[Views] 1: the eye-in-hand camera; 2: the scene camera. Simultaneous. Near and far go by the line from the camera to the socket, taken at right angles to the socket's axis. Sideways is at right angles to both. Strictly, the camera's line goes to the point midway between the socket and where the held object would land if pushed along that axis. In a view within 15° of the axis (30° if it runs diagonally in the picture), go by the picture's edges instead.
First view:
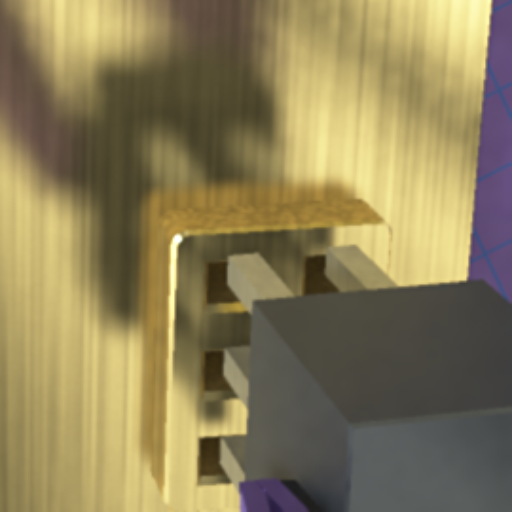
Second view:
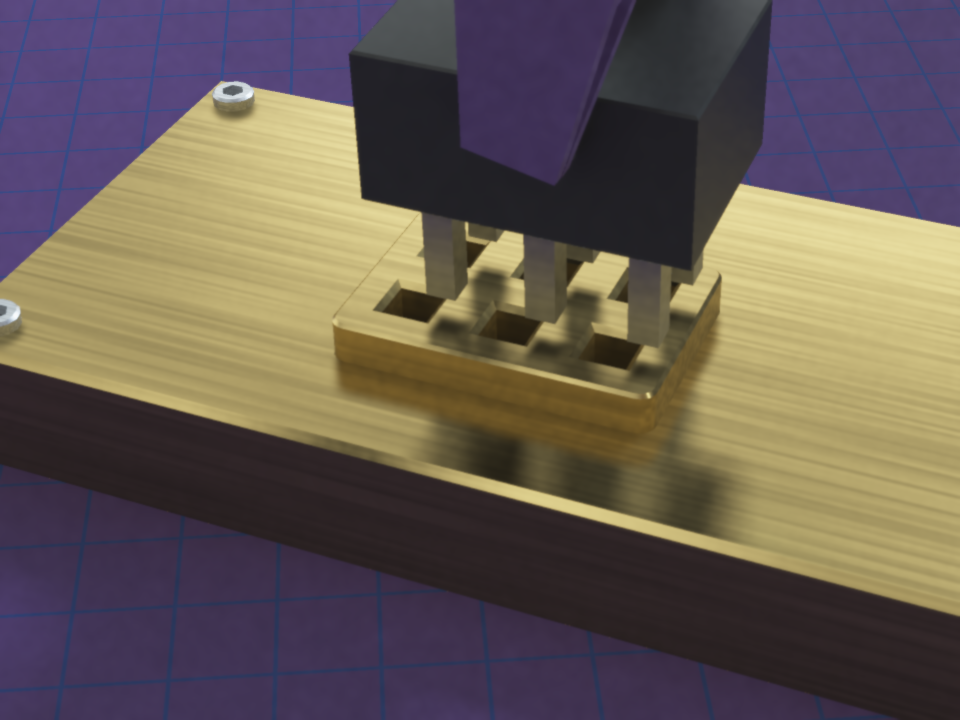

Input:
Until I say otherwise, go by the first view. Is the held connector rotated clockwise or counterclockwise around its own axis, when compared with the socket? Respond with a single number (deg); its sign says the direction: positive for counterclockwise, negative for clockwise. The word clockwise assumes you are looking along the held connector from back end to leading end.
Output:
0.0
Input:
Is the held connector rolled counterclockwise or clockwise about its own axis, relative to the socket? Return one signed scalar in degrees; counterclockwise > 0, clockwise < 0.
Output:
0.0
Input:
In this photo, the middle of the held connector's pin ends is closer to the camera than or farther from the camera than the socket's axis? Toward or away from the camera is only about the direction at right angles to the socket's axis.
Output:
closer
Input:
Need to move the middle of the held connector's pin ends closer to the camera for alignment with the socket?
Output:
no
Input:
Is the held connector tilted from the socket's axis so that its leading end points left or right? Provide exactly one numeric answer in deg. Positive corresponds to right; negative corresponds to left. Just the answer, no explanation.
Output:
-2.4
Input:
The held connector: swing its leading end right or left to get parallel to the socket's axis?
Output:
right
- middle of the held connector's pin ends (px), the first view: (287, 355)
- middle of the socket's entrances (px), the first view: (277, 371)
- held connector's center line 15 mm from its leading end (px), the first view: (358, 447)
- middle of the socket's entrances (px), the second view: (529, 294)
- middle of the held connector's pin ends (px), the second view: (565, 281)
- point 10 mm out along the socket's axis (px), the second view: (529, 221)
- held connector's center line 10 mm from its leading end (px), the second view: (564, 208)
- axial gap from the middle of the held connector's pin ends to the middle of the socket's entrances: 3 mm
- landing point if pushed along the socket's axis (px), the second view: (565, 301)
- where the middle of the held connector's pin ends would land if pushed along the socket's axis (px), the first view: (276, 340)
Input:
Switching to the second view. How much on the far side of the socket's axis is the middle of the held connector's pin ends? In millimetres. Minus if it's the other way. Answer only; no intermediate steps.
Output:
-1
